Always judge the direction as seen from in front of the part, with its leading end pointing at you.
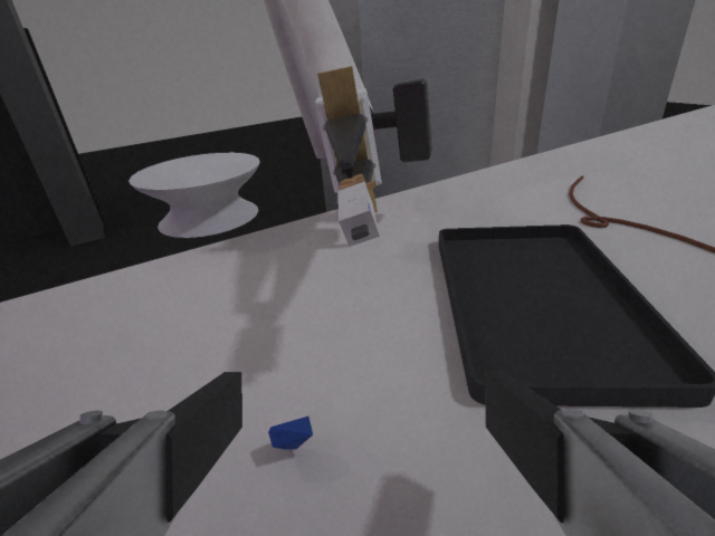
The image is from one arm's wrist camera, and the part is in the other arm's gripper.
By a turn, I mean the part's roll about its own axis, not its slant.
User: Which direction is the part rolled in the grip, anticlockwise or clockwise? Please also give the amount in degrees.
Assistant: anticlockwise, 9°
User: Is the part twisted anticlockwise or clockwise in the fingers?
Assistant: anticlockwise
